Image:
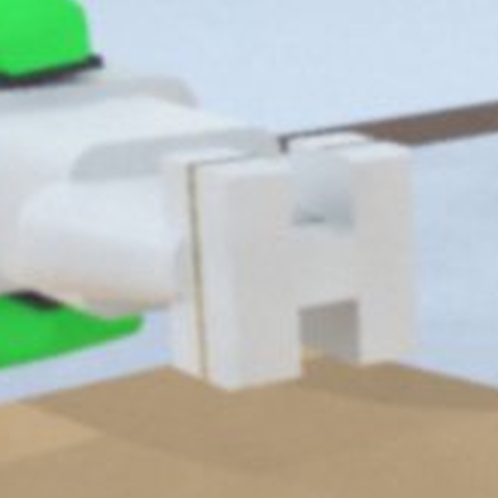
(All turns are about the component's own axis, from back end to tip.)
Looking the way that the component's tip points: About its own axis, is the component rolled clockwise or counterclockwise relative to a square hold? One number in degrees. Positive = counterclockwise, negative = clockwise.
7
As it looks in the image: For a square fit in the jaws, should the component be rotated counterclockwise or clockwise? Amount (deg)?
7° counterclockwise
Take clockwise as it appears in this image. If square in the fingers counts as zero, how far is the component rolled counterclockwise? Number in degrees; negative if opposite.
-7
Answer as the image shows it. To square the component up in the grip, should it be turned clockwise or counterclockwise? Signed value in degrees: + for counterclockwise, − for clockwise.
7
